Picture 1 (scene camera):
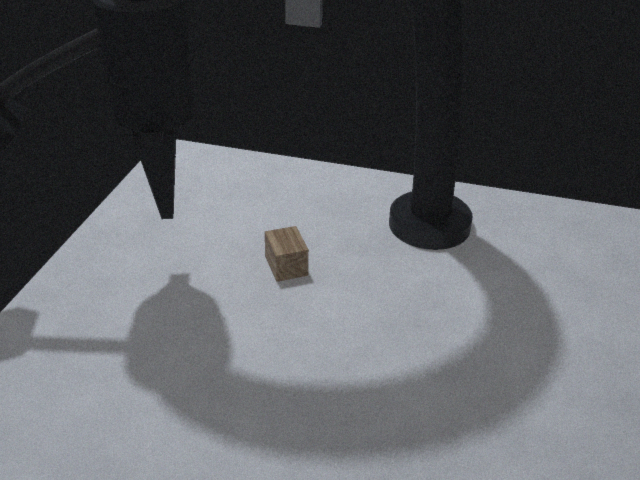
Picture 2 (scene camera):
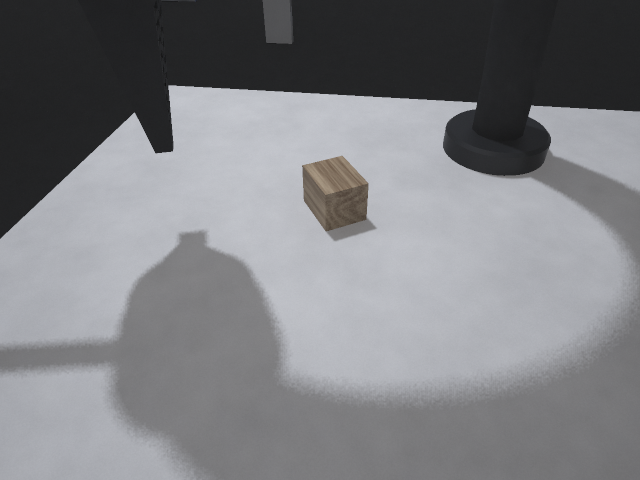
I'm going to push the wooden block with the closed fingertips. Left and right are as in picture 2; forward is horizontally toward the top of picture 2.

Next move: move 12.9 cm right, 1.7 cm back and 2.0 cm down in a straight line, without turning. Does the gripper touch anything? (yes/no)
no
